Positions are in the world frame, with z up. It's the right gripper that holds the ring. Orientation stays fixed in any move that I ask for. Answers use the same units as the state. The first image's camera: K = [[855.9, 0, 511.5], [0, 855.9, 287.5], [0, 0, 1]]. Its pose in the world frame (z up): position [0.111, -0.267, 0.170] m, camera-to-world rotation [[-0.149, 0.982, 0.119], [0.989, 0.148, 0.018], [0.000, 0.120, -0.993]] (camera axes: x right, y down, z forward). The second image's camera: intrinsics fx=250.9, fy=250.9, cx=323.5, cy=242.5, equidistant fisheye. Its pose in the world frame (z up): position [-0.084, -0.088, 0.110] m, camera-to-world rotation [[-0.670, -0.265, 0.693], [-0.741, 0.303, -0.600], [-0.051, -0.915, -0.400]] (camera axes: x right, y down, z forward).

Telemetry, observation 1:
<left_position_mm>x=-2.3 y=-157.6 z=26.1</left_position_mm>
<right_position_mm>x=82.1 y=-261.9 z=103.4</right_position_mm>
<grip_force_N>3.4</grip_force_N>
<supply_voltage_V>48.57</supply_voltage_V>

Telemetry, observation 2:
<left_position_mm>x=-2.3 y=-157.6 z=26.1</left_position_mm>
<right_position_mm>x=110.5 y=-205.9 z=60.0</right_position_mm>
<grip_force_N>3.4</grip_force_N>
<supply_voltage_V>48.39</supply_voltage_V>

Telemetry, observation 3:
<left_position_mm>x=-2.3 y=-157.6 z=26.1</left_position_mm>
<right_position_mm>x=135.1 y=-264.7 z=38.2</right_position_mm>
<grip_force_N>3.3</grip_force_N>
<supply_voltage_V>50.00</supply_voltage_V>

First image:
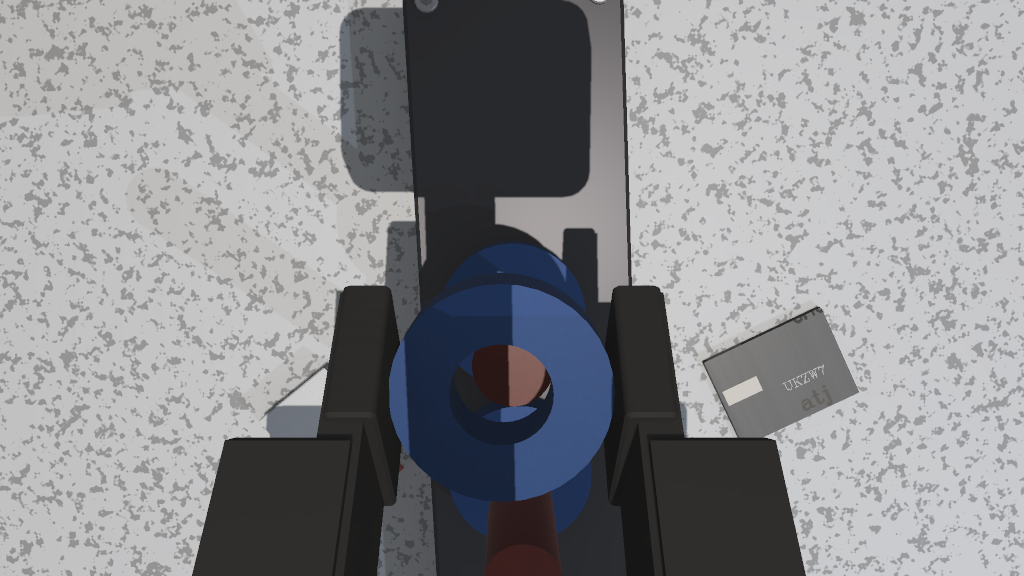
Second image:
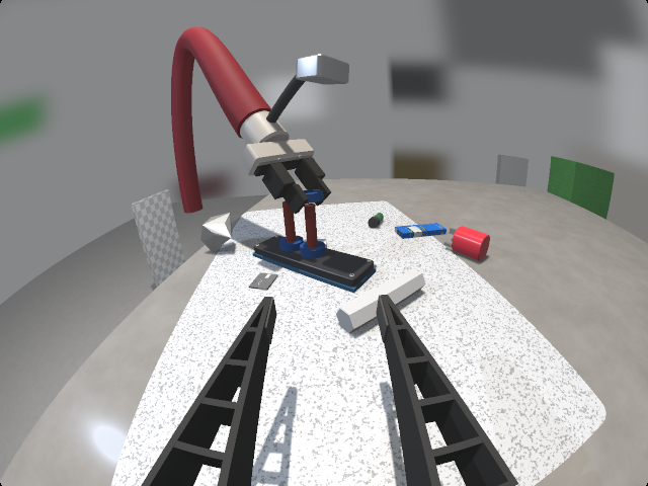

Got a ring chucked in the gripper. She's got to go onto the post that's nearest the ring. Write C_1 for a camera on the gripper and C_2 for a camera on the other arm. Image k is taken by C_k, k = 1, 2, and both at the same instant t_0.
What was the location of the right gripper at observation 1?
x=82.1 y=-261.9 z=103.4

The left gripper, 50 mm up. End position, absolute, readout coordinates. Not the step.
x=-2.3 y=-157.6 z=76.1
